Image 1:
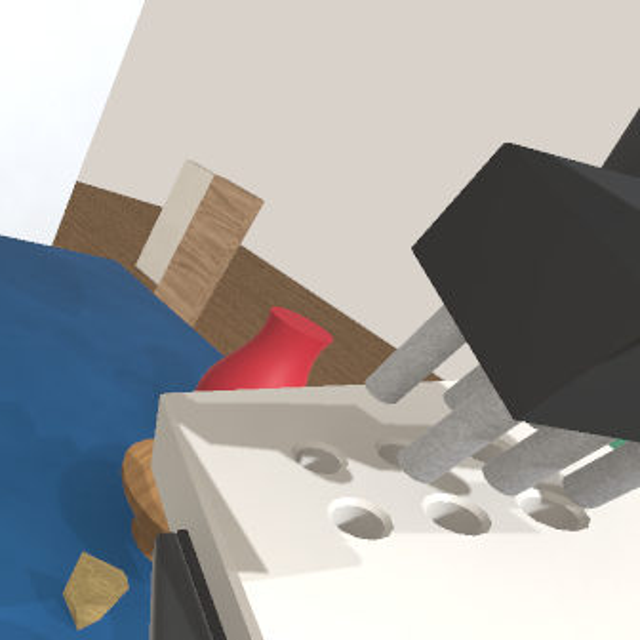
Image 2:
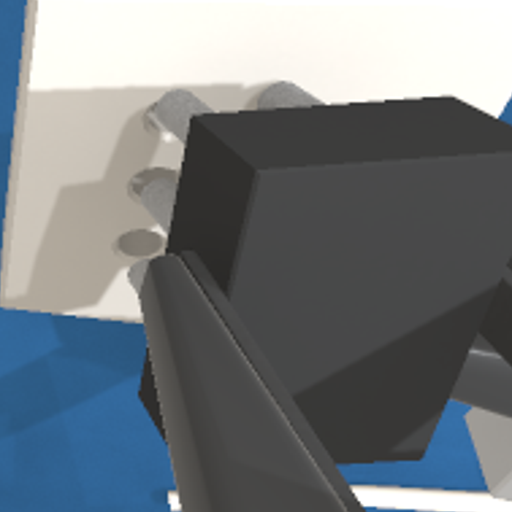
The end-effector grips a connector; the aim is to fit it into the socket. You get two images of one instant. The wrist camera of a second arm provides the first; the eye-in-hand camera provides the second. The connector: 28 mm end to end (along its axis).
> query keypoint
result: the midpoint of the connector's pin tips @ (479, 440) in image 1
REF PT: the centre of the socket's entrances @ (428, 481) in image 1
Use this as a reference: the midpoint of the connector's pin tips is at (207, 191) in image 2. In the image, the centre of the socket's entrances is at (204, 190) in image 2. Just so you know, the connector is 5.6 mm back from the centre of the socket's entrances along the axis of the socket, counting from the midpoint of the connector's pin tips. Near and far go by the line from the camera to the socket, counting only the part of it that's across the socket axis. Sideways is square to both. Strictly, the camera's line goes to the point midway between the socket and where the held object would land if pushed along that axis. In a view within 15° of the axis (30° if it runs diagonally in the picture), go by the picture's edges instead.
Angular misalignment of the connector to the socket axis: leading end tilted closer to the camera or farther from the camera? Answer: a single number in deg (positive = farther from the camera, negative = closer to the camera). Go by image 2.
8
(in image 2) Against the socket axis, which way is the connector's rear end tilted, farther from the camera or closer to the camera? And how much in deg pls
8° closer
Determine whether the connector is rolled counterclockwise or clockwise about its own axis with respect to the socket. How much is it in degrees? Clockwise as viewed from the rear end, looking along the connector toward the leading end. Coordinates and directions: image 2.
1° clockwise
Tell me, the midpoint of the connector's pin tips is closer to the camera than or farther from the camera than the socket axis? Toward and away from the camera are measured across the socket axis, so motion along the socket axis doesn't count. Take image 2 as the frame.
closer
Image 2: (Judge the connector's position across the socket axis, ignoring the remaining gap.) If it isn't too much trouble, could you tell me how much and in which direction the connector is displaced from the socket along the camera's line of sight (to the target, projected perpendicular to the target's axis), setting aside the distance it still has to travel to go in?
5 mm toward the camera
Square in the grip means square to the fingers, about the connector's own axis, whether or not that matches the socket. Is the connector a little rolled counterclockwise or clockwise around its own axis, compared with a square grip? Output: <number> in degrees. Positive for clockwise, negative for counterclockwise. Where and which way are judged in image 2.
0
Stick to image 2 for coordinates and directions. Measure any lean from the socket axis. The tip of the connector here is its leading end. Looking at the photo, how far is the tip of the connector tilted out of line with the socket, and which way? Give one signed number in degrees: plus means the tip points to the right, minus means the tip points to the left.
-20°
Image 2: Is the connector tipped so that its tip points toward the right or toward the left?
Its tip points toward the left.
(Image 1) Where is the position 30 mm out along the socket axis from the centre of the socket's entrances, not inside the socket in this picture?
(550, 256)
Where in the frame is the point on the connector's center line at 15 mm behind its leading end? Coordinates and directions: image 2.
(274, 257)
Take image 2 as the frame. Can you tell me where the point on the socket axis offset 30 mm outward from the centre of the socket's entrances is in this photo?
(239, 378)
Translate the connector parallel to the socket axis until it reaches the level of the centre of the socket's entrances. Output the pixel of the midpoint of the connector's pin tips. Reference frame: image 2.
(202, 162)
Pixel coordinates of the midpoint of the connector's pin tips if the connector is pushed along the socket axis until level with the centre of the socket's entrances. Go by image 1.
(459, 473)
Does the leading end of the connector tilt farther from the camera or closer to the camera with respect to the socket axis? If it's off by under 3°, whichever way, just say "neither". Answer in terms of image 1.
neither
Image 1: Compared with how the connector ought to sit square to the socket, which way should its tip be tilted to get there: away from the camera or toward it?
Toward it
